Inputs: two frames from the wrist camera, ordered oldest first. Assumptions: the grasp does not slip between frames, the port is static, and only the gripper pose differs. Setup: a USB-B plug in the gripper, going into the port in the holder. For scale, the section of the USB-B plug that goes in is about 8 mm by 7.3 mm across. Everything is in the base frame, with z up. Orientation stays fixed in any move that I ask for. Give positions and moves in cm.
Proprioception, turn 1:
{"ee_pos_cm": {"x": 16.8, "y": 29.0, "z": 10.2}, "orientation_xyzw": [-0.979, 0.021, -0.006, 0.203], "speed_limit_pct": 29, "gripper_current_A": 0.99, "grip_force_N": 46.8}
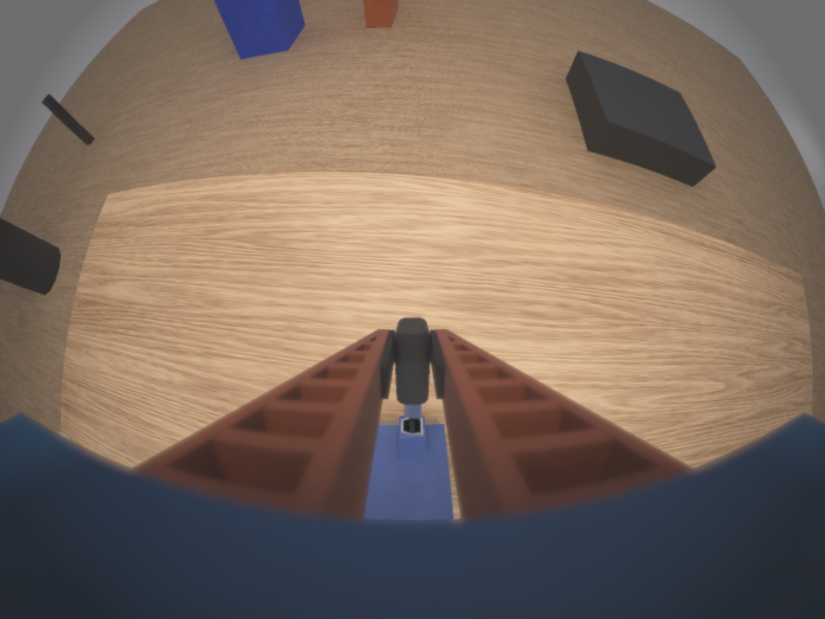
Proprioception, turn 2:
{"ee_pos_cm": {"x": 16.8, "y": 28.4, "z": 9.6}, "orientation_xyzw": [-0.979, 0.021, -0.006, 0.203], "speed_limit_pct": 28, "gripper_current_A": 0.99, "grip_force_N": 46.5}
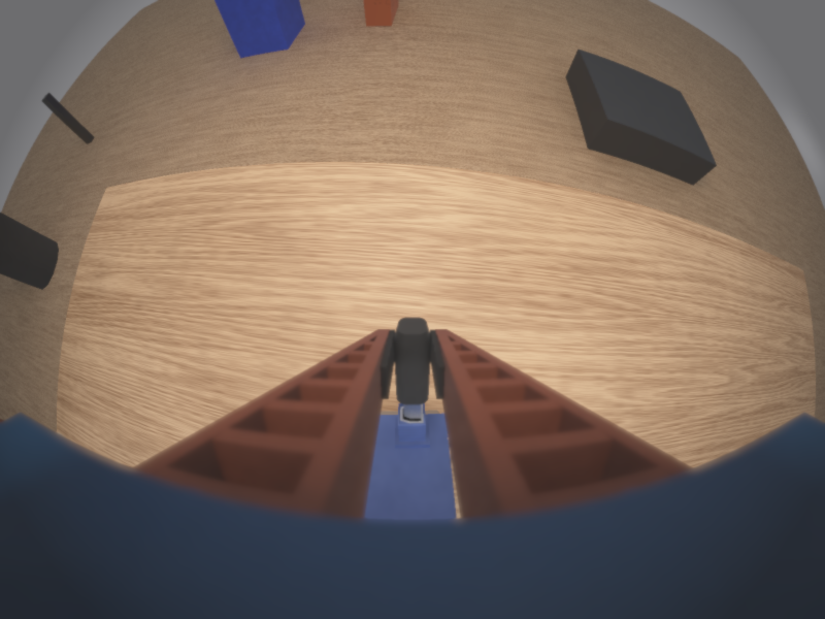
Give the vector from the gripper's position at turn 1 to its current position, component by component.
{"x": 0.0, "y": -0.6, "z": -0.6}
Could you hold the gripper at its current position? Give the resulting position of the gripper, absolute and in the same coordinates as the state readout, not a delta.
{"x": 16.8, "y": 28.4, "z": 9.6}
